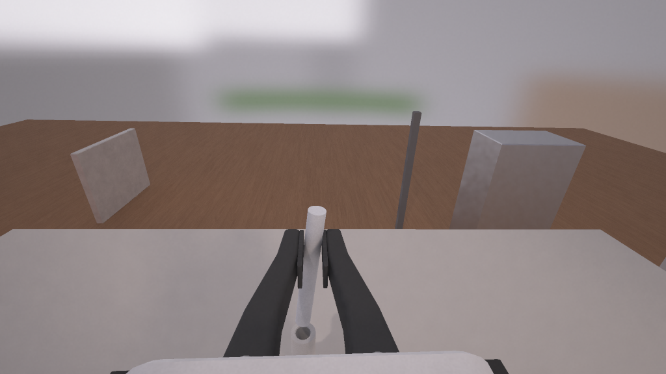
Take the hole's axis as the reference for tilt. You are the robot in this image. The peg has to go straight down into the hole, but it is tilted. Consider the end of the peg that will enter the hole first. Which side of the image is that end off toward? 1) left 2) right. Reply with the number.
1
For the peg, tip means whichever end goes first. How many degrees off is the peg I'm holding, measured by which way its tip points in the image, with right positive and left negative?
-5.9°
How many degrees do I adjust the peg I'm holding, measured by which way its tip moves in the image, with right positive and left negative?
5.9°
